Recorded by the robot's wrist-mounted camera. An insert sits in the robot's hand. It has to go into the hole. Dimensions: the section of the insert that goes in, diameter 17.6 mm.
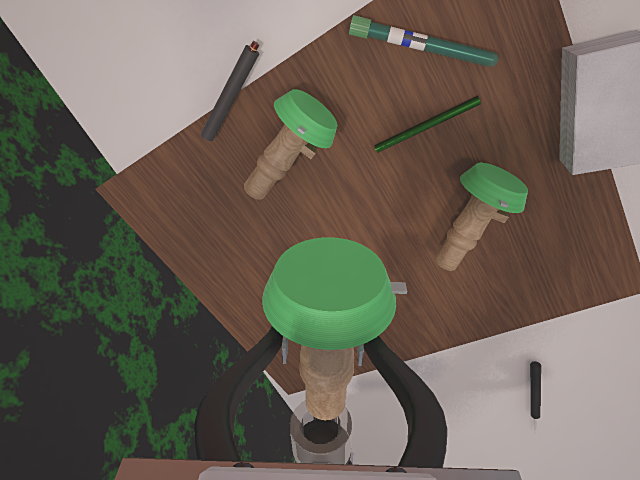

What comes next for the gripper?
Swing the insert's tail end 2° left, pivoting on its tip. Shift the insert 2.4 mm left and 3.7 mm towards the camera. Then guide it straight in.
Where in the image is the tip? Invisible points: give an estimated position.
[325, 402]
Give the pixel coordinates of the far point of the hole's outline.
[320, 405]
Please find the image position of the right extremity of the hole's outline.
[340, 422]
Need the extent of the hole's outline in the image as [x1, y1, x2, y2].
[301, 405, 340, 442]
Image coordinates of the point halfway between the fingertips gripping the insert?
[324, 291]
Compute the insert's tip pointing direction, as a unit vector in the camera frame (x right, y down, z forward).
[-0.01, 0.80, 0.60]
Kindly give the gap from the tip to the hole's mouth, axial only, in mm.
10.3 mm
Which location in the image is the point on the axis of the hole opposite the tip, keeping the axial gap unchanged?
[320, 410]
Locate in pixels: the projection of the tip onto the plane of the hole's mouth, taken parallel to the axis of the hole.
[325, 415]
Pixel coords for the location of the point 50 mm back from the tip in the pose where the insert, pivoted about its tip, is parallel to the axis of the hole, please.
[322, 325]
